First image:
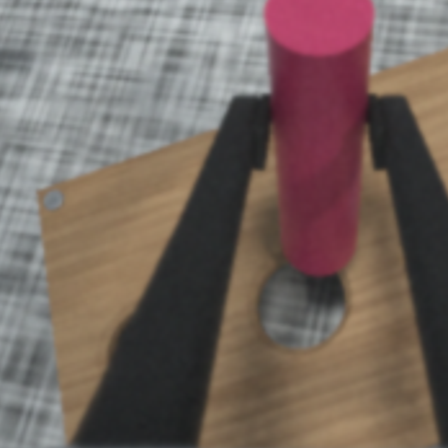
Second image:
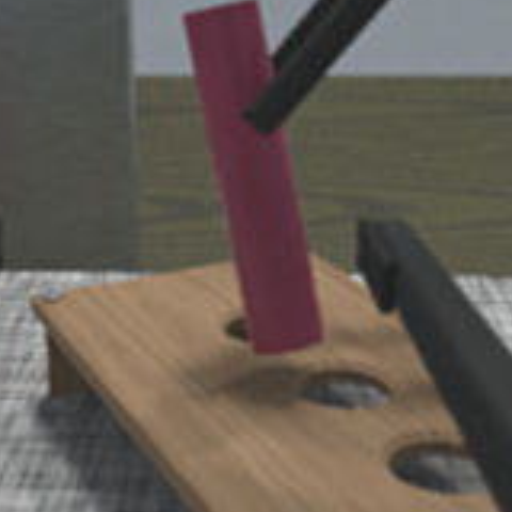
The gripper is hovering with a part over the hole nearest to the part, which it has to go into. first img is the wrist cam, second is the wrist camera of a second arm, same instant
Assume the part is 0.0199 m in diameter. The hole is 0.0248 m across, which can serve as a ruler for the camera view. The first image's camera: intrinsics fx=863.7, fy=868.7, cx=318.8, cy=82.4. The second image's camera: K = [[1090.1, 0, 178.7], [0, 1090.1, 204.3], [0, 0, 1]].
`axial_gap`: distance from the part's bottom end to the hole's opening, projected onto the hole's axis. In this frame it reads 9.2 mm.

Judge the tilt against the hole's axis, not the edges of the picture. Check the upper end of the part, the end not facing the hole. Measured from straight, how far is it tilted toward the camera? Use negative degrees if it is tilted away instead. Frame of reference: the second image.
-8°
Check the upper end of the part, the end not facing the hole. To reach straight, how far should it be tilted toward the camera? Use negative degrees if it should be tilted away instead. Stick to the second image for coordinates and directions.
8°
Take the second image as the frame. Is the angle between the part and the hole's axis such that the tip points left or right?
Right
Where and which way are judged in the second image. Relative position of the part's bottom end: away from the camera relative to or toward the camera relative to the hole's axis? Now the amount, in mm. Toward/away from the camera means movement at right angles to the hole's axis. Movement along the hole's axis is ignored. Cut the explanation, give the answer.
3.7 mm away
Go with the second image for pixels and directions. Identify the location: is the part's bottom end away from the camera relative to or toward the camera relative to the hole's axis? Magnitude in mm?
3.7 mm away
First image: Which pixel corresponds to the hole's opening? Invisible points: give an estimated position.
(298, 299)
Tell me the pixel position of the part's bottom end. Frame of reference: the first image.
(319, 240)
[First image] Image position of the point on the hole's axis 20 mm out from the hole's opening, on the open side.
(280, 280)
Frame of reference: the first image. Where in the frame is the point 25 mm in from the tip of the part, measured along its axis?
(319, 192)
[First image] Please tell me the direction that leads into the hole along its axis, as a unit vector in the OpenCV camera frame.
[0.20, 0.45, 0.87]
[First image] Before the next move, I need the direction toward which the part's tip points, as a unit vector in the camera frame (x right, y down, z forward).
[0.00, 0.60, 0.80]
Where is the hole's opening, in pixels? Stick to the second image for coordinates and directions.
(343, 383)
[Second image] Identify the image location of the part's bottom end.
(288, 342)
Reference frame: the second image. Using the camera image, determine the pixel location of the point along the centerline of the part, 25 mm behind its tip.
(270, 251)
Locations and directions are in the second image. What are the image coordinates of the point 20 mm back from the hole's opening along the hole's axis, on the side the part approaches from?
(345, 312)
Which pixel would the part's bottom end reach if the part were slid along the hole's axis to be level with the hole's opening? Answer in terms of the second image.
(288, 374)
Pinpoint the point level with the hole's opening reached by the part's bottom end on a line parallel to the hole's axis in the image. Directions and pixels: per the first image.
(325, 250)
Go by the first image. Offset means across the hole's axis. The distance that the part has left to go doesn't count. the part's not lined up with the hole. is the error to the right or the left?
to the right
